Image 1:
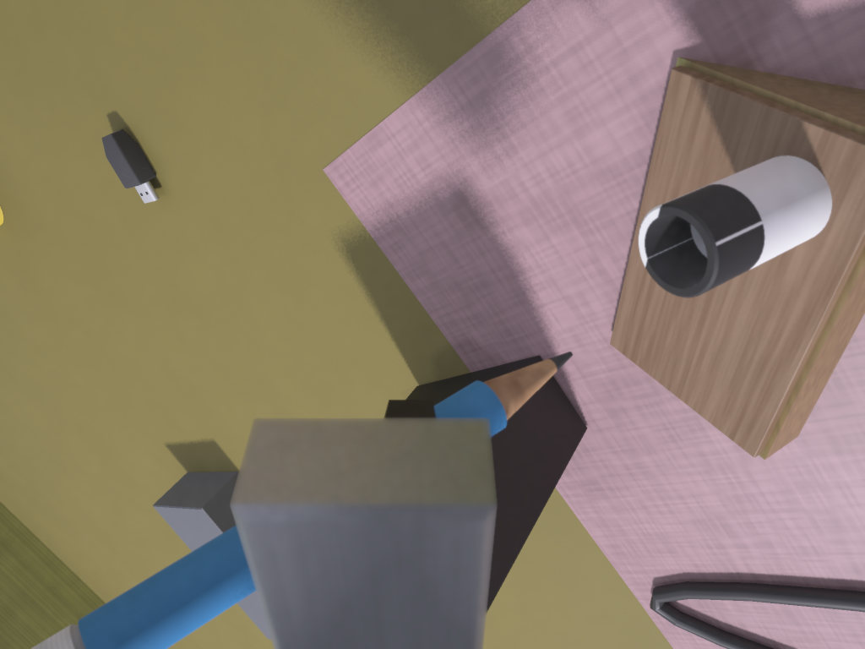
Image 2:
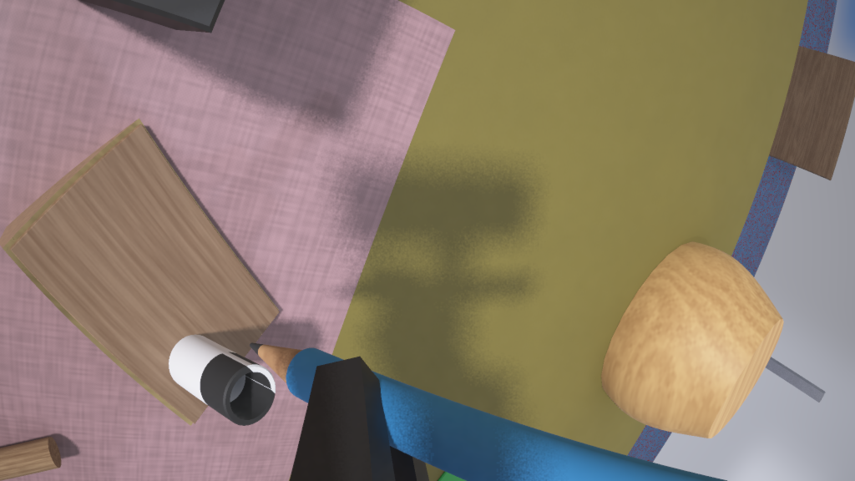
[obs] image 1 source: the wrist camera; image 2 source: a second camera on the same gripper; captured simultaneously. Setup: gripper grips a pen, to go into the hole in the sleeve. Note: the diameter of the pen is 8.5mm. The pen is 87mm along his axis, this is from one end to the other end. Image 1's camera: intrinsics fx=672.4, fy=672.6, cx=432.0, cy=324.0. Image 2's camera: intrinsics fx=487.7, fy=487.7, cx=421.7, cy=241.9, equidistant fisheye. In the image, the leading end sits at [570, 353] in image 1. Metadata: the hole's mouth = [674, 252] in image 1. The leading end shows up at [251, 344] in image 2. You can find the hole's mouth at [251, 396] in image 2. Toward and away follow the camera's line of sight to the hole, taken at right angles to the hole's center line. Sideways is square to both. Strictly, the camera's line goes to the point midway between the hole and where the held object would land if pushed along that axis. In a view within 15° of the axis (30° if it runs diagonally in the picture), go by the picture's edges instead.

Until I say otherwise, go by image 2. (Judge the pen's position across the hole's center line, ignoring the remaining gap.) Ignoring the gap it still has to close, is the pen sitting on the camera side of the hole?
Yes

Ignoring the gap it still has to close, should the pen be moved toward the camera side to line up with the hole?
No

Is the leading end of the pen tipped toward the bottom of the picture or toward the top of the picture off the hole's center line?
Up

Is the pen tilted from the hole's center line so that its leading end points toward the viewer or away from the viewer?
Away

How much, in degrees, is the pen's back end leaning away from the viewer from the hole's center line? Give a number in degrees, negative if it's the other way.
-4
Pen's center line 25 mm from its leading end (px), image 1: [451, 428]
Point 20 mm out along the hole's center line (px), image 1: [574, 298]
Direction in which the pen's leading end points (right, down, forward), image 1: [0.81, -0.44, 0.40]
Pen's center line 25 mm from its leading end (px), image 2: [338, 387]
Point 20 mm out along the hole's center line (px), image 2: [310, 428]
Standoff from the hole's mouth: 0.013 m
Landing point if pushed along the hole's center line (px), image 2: [216, 328]
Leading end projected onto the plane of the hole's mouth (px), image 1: [626, 325]
